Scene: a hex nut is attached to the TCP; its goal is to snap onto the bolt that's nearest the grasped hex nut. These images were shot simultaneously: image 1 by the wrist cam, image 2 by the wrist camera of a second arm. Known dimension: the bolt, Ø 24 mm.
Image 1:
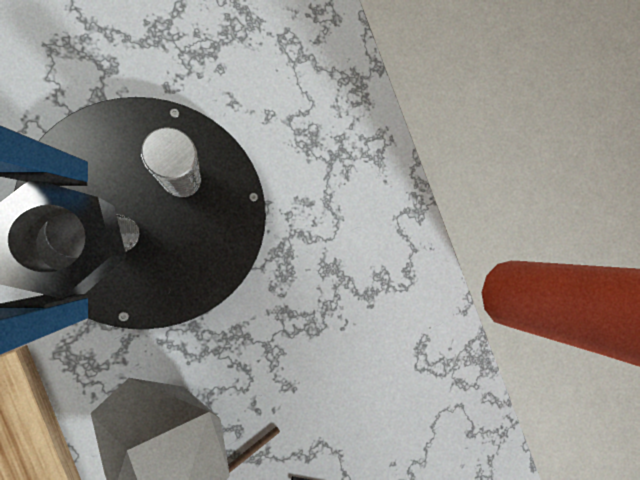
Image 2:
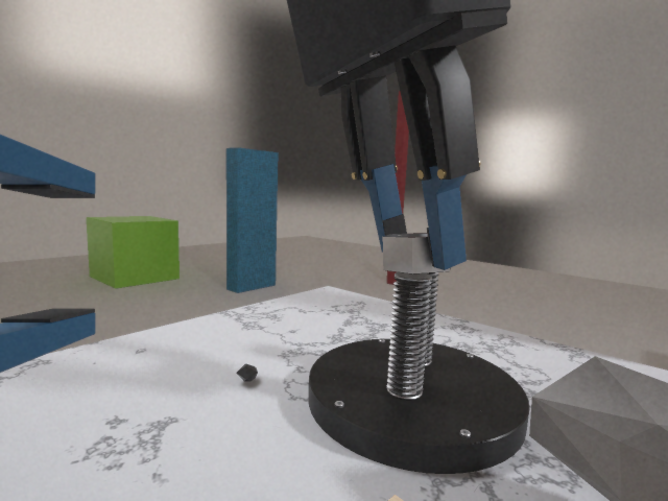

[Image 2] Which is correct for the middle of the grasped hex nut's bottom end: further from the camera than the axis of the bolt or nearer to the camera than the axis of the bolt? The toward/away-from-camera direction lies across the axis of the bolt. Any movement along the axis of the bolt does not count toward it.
nearer
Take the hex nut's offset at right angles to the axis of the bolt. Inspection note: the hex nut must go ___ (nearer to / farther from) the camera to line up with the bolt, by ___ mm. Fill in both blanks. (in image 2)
Farther from, 4 mm
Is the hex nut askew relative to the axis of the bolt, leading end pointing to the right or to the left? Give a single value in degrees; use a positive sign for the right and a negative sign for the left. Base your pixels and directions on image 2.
5
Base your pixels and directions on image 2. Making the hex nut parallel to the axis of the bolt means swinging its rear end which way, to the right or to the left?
right
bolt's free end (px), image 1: [75, 231]
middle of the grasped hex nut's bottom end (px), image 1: [70, 242]
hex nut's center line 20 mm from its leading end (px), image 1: [47, 238]
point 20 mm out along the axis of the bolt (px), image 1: [56, 229]
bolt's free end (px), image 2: [413, 274]
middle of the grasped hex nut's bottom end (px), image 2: [418, 268]
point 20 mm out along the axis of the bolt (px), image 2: [415, 243]
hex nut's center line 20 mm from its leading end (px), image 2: [417, 235]
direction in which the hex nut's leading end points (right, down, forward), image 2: [0.03, 0.99, 0.11]
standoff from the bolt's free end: 5 mm
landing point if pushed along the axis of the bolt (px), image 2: [417, 276]
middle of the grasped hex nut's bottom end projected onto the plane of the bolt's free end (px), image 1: [74, 242]
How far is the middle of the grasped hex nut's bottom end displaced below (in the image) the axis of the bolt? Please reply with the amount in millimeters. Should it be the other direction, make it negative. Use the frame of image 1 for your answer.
5
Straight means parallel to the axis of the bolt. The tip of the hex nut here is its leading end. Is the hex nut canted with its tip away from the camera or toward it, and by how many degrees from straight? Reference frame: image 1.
Tip toward the camera, 3°
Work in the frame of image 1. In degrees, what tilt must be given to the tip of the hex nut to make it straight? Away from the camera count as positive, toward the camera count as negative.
+3°
